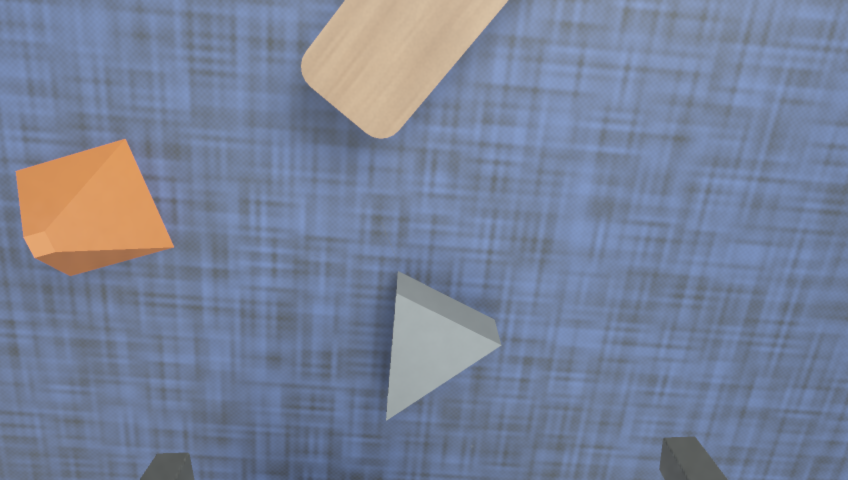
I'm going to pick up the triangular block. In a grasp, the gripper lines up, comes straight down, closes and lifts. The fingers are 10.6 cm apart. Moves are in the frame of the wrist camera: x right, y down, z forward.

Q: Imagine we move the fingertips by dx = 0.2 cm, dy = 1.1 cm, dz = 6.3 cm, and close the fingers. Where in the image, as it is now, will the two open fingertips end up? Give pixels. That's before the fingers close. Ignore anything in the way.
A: (271, 432) and (594, 421)

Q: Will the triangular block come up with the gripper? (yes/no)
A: no
